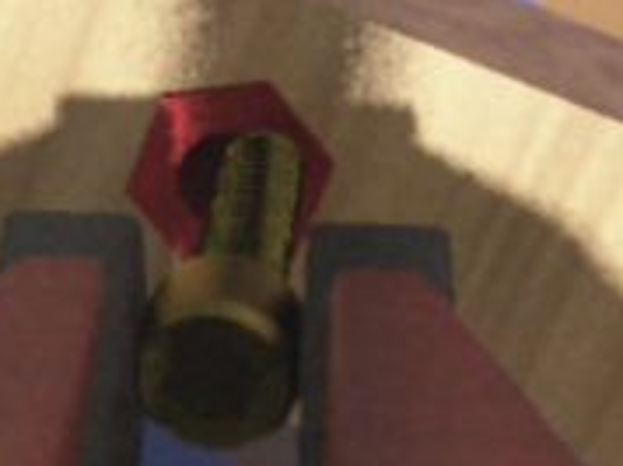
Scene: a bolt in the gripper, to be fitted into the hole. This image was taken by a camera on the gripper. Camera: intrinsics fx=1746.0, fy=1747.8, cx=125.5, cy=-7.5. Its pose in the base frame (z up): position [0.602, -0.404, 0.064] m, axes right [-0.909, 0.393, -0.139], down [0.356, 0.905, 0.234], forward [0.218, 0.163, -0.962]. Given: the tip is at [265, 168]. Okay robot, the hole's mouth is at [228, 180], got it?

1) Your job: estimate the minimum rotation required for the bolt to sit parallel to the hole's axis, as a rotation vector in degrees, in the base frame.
[3, -4, 0]

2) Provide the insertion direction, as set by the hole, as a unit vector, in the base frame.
[0.00, 0.00, -1.00]

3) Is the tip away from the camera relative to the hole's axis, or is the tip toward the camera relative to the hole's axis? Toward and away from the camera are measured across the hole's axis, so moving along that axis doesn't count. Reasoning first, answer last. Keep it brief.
Tip at [265, 168], hole at [228, 180]
Gap along the axis ≈ 1.3 mm
Pushed straight in, it lands at [266, 162]
Its miss has a component of 25.7 px toward the camera
Scale that way ≈ 13.54 px/mm
Offset = 25.7 / 13.54 = 1.9 mm
=> Toward

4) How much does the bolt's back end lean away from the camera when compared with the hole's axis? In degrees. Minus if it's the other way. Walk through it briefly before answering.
Tip at [265, 168]
20 mm back along its center line: [231, 307]
If it were straight, that would be at [243, 283]
The difference has a component of 27.3 px away from the camera
At about 15.97 px/mm, that's 27.3 / 15.97 = 1.7 mm
Its back end leans asin(1.7 / 20) = 5° that way, so its tip points toward the camera
=> 5

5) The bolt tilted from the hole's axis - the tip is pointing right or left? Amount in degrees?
Right, 1°

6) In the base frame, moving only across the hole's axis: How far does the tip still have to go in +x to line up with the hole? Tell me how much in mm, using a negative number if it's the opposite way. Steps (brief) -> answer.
Move right ≈ -2.3 mm, along [-0.83, 0.56, 0.00]
Move away from the camera ≈ 1.9 mm, along [0.56, 0.83, 0.00]
x: -2.3 × -0.83 + 1.9 × 0.56 = 3.0 mm
=> 3.0
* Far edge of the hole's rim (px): [218, 227]
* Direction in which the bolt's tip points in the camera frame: [0.17, -0.31, 0.93]
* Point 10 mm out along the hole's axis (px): [215, 232]
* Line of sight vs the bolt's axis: 24°
